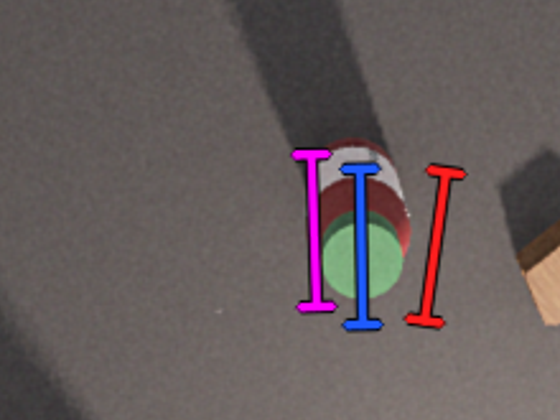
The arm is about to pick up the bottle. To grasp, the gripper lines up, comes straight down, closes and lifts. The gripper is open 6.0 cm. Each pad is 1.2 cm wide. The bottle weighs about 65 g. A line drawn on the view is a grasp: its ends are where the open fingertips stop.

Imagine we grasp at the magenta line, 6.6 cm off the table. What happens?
It slips out as the fingers close.
